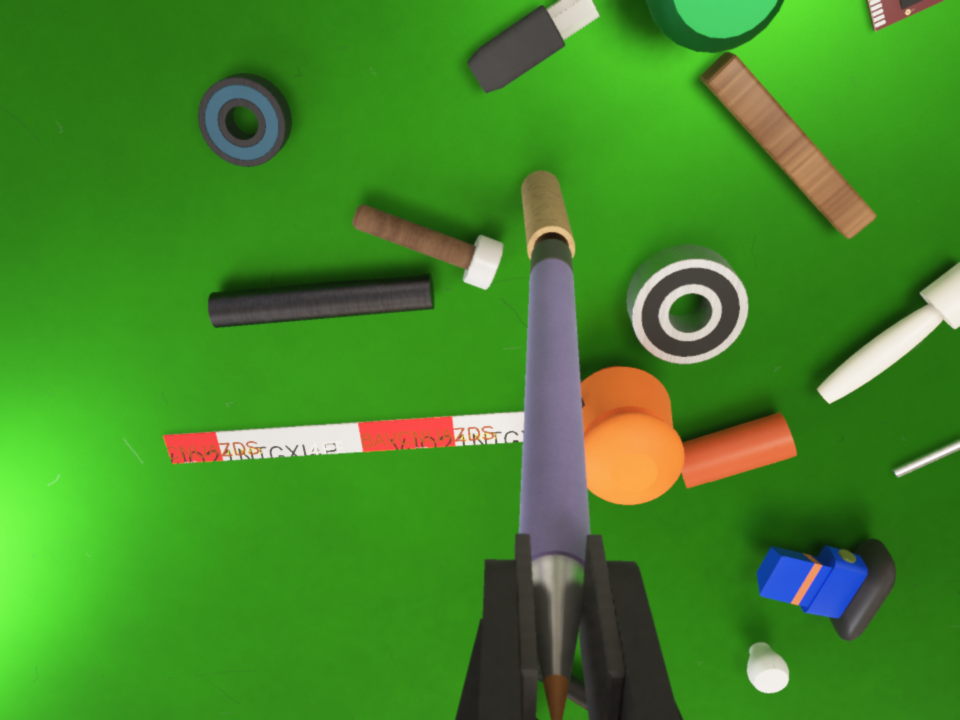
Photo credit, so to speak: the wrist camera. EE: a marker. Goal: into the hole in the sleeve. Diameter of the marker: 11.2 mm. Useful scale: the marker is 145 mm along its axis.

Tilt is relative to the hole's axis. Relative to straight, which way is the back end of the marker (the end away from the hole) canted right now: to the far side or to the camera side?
Far side
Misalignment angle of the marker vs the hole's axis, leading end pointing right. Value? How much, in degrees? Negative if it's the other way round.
3.6
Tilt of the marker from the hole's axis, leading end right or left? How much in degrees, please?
right, 3.6°
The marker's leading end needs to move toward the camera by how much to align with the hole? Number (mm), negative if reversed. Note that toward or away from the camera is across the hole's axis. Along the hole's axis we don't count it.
-13
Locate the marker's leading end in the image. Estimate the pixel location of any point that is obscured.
(551, 256)
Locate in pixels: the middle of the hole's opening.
(551, 249)
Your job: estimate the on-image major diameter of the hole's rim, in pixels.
36 px
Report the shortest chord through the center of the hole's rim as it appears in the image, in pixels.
34 px
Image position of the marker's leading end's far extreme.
(554, 271)
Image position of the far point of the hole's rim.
(554, 265)
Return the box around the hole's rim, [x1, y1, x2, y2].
[533, 231, 569, 266]
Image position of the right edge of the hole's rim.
(569, 245)
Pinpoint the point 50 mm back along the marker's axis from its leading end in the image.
(552, 346)
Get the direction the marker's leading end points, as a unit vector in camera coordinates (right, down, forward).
[0.07, -0.51, 0.86]
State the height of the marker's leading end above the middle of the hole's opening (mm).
41 mm
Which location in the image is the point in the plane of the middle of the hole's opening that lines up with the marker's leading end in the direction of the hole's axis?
(543, 212)
